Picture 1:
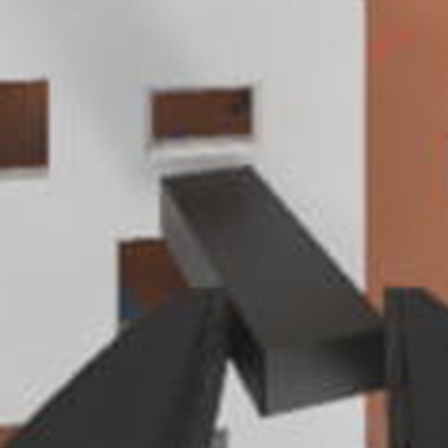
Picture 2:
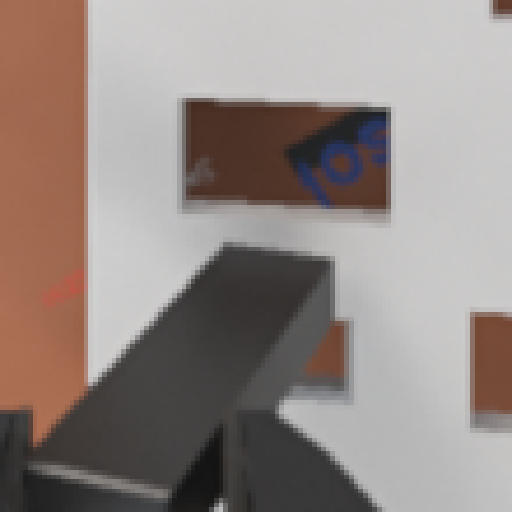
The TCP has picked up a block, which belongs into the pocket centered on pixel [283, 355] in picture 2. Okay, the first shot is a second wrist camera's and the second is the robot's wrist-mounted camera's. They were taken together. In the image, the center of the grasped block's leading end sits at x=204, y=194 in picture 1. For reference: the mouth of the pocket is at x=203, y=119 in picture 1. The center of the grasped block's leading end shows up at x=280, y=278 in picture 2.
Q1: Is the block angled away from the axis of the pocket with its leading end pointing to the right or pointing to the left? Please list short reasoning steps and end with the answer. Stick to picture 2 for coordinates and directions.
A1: Leading end at x=280, y=278
50 mm back along its center line: x=180, y=408
If it were straight, that would be at x=245, y=412
The difference has a component of 64.4 px to the left
At about 6.84 px/mm, that's 64.4 / 6.84 = 9.4 mm
Its rear end leans asin(9.4 / 50) = 11° that way, so its leading end points to the right
Answer: right
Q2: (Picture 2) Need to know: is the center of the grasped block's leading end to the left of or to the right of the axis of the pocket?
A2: left
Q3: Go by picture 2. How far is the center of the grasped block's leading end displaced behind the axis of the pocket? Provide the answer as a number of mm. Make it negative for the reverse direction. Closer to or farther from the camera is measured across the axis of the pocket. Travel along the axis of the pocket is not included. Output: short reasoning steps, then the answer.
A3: Picture 2: leading end at x=280, y=278, pocket at x=283, y=355
Picture 1: leading end at x=204, y=194, pocket at x=203, y=119
Let g be the gap along the axis, d the offset away from picture 2's camera, and s the offset to the right in picture 2
s ≈ -3.8 mm
In picture 2 it looks -12.5 mm out along the axis: 0.43 g + 0.9 d + 0.01 s = -12.5
In picture 1 it looks 15.8 mm out along the axis: 0.3 g - 0.89 d - 0.34 s = 15.8
Solving: g = 3.0 mm, d = -15.3 mm
Answer: -15.3
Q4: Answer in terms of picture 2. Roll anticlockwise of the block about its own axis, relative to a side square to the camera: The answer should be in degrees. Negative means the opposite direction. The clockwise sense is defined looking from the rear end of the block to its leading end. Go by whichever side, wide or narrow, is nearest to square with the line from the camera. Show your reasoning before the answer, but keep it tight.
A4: Across its leading end, its midline runs from x=230, y=270 to x=333, y=286
Square to the camera, that would run from x=239, y=241 to x=323, y=316
So it's rolled about 36° anticlockwise
Answer: 36
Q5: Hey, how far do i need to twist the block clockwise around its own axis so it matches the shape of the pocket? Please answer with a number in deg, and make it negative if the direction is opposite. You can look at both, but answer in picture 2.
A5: 0
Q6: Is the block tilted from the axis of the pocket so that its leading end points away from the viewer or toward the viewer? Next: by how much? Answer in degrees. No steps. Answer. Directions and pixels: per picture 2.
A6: toward, 4°
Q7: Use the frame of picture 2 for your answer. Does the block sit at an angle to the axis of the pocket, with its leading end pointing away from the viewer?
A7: no
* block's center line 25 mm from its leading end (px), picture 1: x=234, y=236
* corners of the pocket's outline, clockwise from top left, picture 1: x=152, y=93, x=254, y=88, x=254, y=145, x=152, y=151
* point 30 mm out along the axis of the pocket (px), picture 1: x=209, y=166
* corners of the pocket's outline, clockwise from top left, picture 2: x=222, y=316, x=345, y=325, x=345, y=395, x=222, y=384
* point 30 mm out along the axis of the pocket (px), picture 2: x=264, y=437
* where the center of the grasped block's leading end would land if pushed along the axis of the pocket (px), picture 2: x=282, y=271
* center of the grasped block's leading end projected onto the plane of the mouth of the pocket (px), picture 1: x=204, y=189
